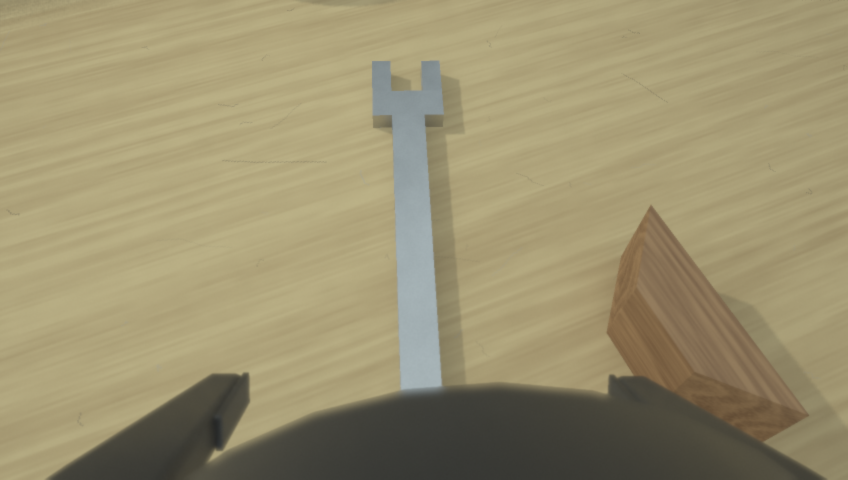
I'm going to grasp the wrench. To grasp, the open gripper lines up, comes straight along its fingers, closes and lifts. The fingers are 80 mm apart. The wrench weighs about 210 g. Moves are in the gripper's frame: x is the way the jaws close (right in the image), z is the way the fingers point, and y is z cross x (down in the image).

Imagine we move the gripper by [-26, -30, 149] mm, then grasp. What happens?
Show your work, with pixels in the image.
Open fingertips: [263, 191] and [449, 194]
Their height above the table: 8 mm
Way in: clear.
The fingers overlap it by 4 mm from their tips.
Width at the pads: 15 mm
Once gripped, the pads press on it head-on.
Weight: about 210 g
Center of mass: [412, 204]
The pads can hold that.
Answer: It's held firmly, and lifts cleanly.

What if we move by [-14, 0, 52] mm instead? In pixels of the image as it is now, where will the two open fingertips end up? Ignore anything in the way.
[241, 322] and [510, 324]

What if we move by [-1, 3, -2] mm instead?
[243, 405] and [605, 407]
